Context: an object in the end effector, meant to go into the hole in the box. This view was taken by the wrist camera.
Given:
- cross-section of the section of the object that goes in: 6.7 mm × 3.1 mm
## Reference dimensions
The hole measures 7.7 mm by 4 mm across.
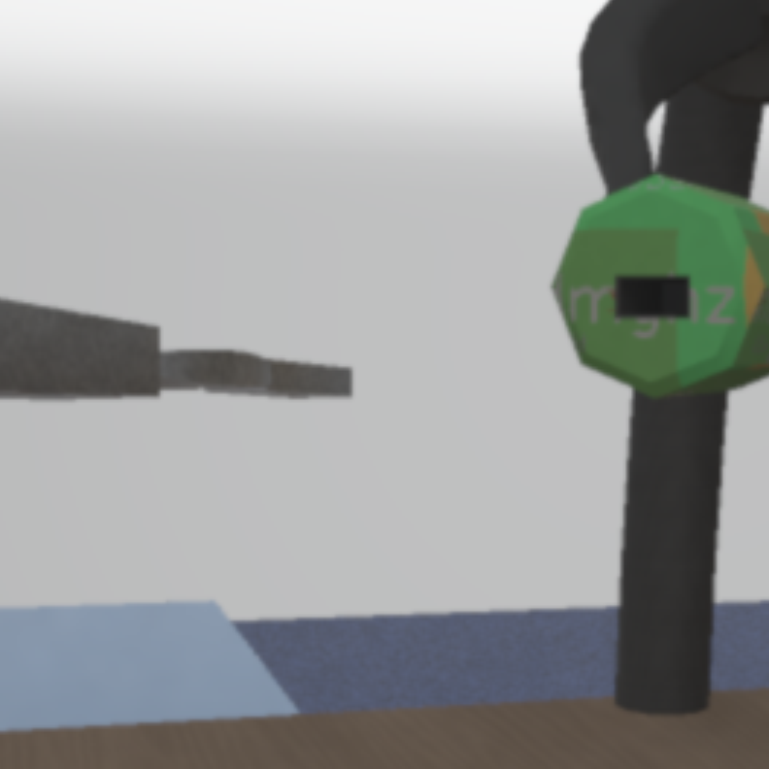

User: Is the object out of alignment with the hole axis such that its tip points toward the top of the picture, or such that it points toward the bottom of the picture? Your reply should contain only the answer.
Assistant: Down

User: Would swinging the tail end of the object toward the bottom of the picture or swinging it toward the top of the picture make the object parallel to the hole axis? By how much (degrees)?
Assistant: Down, 3.8 degrees

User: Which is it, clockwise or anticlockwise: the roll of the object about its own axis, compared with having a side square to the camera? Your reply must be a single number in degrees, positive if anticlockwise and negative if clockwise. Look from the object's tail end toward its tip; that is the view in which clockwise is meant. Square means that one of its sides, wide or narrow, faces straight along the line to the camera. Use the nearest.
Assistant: 6.4

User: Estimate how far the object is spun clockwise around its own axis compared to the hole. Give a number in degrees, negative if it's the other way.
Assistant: -2.4

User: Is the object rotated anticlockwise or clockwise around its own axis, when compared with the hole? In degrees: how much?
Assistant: Anticlockwise, 2.4 degrees

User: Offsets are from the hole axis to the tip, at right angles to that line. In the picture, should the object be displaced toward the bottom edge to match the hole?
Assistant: No

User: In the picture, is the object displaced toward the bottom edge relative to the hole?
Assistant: Yes

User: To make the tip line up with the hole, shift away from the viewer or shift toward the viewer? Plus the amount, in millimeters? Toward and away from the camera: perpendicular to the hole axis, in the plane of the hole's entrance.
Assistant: Toward, 34.6 mm

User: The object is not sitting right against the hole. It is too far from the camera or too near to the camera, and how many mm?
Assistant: Too far from the camera, by 34.6 mm.
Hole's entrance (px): (652, 297)
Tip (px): (324, 383)
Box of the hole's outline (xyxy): [617, 278, 687, 316]
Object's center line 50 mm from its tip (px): (41, 357)
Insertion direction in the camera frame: [0.29, 0.01, 0.96]
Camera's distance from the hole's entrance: 19.8 cm
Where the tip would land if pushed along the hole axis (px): (350, 382)
